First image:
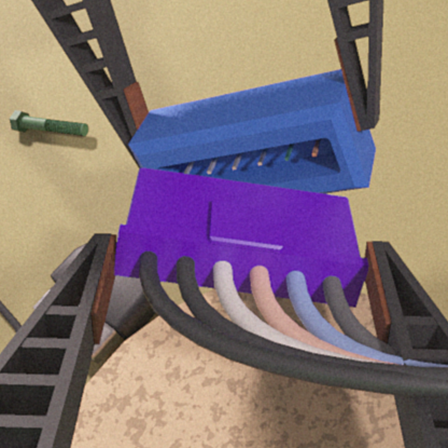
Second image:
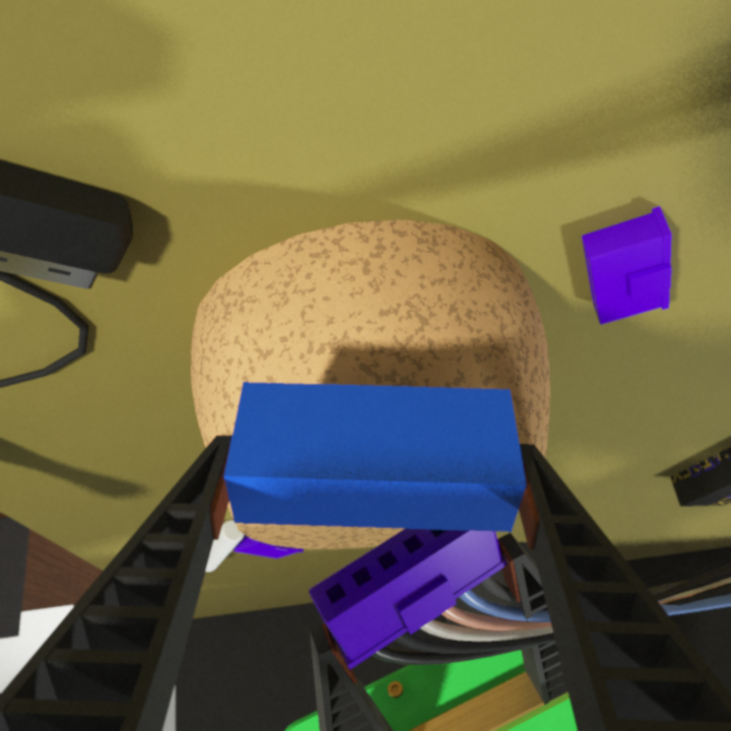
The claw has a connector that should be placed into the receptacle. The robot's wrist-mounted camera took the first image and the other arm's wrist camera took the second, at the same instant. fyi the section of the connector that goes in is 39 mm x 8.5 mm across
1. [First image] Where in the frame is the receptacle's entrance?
(245, 170)
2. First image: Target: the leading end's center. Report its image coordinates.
(241, 200)
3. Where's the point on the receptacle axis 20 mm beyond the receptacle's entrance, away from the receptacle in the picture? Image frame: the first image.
(219, 233)
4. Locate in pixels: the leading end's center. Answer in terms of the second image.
(400, 551)
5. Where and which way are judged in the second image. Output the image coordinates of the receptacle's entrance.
(376, 485)
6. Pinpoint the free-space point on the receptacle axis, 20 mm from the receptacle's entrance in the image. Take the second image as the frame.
(373, 541)
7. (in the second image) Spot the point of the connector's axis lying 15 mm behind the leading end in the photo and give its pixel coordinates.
(415, 587)
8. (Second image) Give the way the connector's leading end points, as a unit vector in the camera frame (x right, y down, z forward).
[-0.25, -0.69, -0.68]
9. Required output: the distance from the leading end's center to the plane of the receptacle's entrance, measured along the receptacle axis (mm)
16
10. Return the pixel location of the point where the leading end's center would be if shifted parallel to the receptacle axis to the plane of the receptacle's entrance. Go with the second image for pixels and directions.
(405, 505)
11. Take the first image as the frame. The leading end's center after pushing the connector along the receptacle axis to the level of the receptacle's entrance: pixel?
(261, 149)
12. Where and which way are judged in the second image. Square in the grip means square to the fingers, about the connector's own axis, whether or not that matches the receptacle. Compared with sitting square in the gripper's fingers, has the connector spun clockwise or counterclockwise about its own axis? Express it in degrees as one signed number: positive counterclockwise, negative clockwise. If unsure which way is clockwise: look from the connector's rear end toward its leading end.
-8
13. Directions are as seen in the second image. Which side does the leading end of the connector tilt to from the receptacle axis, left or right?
Left
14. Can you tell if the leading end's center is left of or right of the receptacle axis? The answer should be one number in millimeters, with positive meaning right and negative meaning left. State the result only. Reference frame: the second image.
6
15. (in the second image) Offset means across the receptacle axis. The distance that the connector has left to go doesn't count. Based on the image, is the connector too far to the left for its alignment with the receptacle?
No
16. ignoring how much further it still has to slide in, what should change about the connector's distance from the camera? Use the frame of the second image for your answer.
make it farther
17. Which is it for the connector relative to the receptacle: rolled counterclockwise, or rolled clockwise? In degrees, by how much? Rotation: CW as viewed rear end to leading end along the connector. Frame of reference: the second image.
30° clockwise
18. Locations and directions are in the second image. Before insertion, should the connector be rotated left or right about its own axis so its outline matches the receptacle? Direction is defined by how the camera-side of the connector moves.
Left
